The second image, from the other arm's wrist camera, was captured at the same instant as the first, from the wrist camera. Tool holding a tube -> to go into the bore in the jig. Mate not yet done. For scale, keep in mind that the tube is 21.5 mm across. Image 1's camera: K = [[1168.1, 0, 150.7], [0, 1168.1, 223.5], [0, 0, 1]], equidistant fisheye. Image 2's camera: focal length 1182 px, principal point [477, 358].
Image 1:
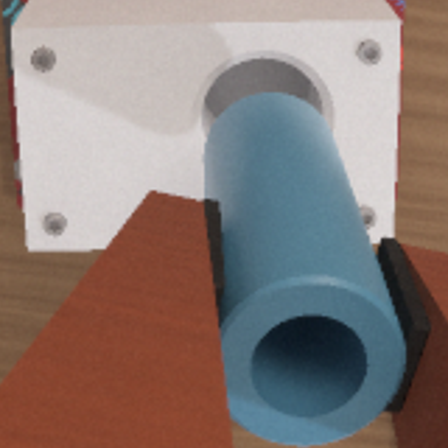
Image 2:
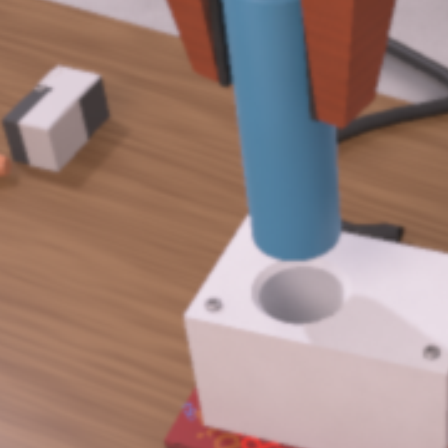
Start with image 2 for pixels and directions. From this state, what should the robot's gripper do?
It's lined up and straight, so slide it straight in.
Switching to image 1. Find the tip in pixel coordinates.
[270, 156]
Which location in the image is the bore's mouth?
[263, 120]
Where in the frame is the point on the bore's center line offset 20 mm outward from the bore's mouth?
[270, 158]
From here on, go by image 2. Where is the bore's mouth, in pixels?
[301, 289]
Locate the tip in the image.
[296, 232]
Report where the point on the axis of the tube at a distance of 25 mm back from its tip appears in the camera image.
[289, 147]
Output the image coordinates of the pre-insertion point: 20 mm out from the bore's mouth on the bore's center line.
[296, 228]
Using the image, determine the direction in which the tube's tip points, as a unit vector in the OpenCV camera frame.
[-0.04, 0.69, 0.72]
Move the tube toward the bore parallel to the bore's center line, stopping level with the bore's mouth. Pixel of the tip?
[301, 289]
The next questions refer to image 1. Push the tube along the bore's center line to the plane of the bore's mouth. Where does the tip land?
[263, 120]
